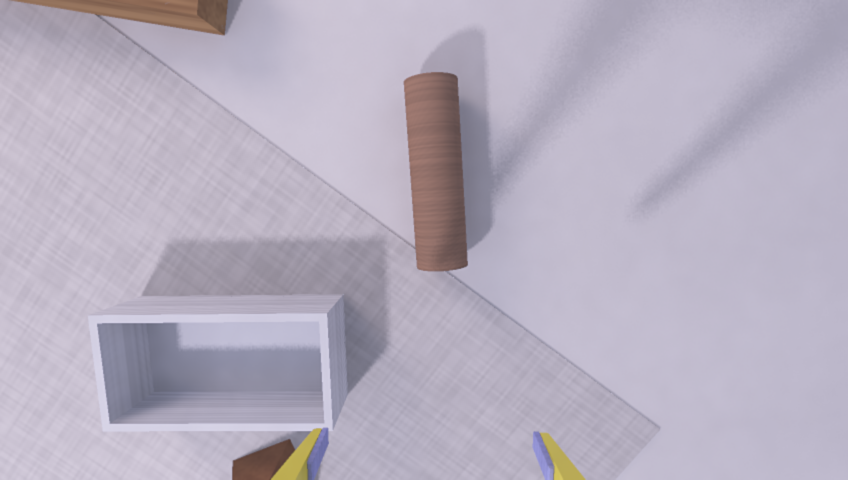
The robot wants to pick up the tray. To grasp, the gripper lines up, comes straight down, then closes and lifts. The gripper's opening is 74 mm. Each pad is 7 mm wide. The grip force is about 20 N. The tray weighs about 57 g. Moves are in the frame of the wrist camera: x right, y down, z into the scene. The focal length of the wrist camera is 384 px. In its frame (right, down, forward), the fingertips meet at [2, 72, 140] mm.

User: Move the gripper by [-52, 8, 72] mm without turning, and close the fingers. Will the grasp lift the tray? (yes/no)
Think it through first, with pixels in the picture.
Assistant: Open fingertips: [266, 384] and [400, 386]
Their height above the table: 12 mm
Way in: clear.
The fingers overlap it by 22 mm from their tips.
Width at the pads: 3 mm
Once gripped, the pads press on it head-on.
Weight: about 57 g
Center of mass: [234, 355], 59 mm horizontally from the middle of where it's gripped
The pads can hold that.
Answer: yes

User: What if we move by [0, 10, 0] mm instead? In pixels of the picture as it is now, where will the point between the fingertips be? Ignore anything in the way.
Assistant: [430, 463]

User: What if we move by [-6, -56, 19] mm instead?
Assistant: [414, 276]

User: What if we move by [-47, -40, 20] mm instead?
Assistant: [315, 316]

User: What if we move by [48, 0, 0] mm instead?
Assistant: [561, 437]
